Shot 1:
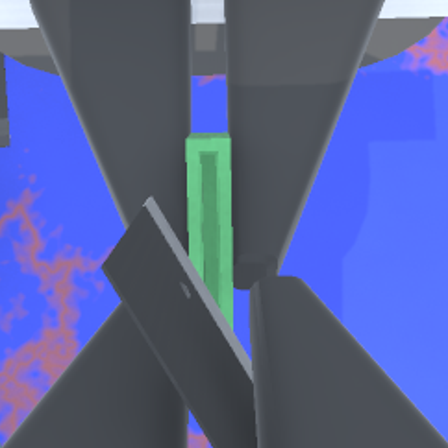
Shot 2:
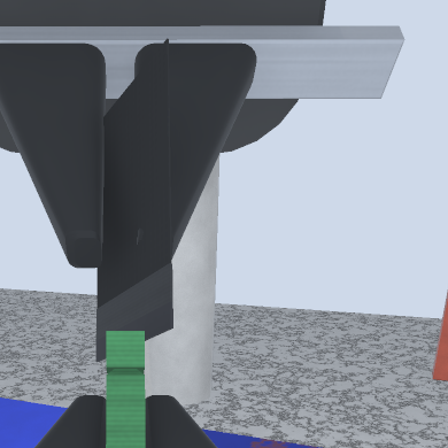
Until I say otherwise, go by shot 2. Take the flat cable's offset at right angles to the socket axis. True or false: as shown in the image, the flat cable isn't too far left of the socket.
True

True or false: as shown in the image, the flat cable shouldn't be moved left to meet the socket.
False

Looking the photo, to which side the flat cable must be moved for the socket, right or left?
Left

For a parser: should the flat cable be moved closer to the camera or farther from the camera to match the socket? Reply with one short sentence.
It should be moved closer to the camera.

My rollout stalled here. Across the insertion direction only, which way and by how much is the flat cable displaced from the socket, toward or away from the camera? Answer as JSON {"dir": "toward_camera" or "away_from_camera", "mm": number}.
{"dir": "away_from_camera", "mm": 2.5}
